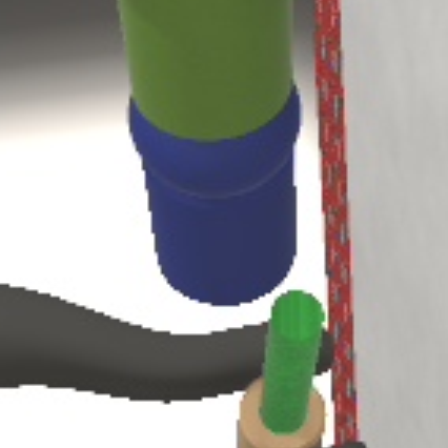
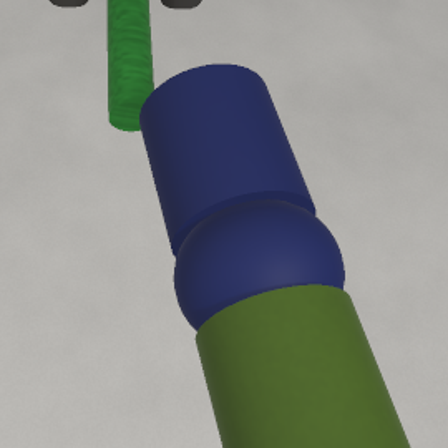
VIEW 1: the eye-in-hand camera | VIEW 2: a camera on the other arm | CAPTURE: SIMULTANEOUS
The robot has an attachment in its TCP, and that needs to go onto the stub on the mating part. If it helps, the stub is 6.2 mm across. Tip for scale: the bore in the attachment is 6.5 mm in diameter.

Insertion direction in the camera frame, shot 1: [0.00, 0.50, 0.87]
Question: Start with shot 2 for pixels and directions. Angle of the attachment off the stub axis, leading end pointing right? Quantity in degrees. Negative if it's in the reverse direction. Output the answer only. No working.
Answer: -9
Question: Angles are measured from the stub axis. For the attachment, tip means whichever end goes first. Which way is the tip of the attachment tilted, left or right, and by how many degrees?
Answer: Left, 9 degrees
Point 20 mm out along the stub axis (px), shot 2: [137, 257]
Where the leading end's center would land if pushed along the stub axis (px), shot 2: [200, 87]
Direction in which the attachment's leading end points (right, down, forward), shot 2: [-0.18, -0.78, 0.60]
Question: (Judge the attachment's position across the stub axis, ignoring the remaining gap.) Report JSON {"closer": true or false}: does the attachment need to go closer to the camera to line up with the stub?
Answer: {"closer": false}
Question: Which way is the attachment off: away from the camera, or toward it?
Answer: toward
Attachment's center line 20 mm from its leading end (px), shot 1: [216, 132]
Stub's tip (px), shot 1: [297, 314]
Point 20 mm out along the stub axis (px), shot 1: [309, 228]
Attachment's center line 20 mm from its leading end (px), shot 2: [250, 252]
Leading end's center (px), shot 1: [226, 249]
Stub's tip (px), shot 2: [132, 117]
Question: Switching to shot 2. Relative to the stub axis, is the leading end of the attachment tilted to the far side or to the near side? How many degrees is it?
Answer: 1° to the far side
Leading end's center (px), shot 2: [202, 107]
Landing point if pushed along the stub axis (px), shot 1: [225, 262]
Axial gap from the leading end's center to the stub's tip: 3 mm
